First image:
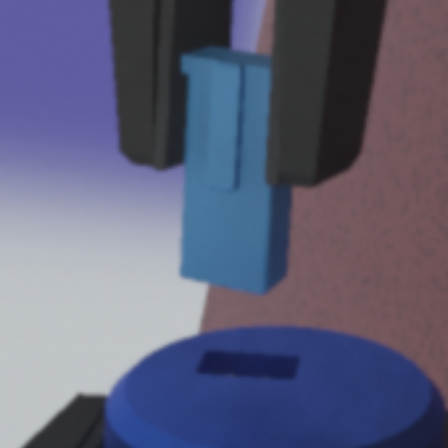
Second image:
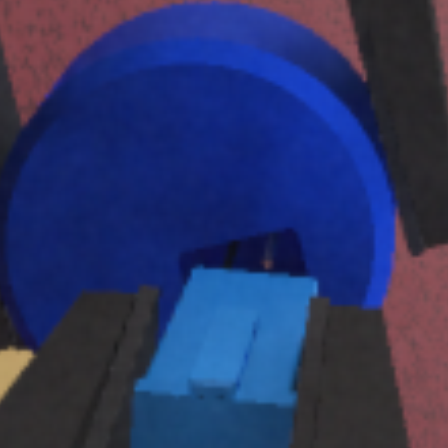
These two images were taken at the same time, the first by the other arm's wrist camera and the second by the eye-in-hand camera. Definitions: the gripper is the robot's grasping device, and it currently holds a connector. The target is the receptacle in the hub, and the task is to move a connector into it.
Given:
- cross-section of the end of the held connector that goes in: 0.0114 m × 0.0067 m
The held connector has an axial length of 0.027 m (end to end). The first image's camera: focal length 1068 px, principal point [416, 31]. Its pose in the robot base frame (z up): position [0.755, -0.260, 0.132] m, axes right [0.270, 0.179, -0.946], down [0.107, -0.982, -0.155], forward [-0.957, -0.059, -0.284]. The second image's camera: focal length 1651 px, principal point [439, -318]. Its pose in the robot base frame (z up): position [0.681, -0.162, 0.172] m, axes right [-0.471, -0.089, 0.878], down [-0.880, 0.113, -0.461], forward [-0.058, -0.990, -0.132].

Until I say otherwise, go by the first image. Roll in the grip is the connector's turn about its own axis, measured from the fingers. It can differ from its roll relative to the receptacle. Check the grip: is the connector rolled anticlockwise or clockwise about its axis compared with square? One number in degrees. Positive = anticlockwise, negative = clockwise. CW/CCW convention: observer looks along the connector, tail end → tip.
-1
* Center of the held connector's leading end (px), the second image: [252, 308]
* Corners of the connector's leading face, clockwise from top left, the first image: [177, 278], [205, 259], [289, 277], [264, 297]
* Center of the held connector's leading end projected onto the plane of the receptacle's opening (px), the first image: [228, 367]
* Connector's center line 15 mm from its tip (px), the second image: [229, 379]
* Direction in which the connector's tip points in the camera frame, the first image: [-0.08, 0.98, 0.16]
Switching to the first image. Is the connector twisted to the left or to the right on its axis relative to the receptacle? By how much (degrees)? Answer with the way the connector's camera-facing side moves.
18° left
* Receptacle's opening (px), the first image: [248, 364]
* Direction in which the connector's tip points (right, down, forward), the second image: [0.01, 0.00, 1.00]
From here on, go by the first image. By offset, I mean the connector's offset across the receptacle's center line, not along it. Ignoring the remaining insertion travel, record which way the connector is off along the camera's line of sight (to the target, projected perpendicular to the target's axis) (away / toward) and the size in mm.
Toward, 0.9 mm
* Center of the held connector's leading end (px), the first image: [233, 277]
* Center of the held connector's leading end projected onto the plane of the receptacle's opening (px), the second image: [264, 258]
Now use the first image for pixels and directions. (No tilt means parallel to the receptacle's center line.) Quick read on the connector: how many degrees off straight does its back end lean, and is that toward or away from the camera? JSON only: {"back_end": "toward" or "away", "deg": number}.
{"back_end": "toward", "deg": 4}
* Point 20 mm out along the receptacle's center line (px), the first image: [258, 203]
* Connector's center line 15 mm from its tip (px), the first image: [240, 156]
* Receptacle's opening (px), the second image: [244, 275]
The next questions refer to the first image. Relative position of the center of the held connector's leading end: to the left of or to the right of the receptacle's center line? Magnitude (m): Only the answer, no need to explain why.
0.0024 m left
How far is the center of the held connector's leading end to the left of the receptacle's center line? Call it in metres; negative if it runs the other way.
+0.0024
